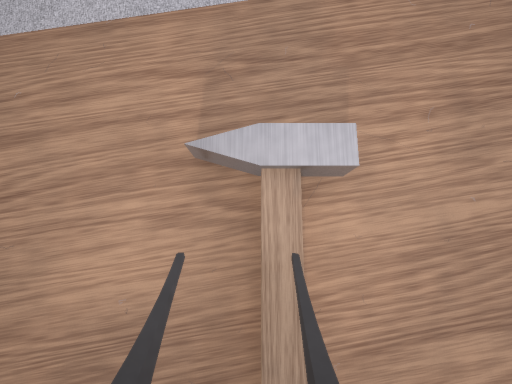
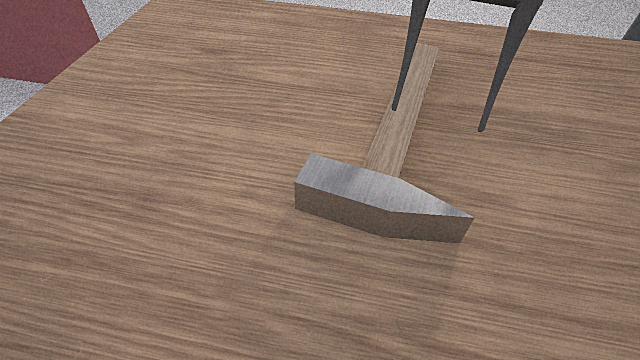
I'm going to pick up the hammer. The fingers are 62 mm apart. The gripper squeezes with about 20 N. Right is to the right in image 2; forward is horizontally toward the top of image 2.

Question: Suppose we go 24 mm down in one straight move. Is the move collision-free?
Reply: No.
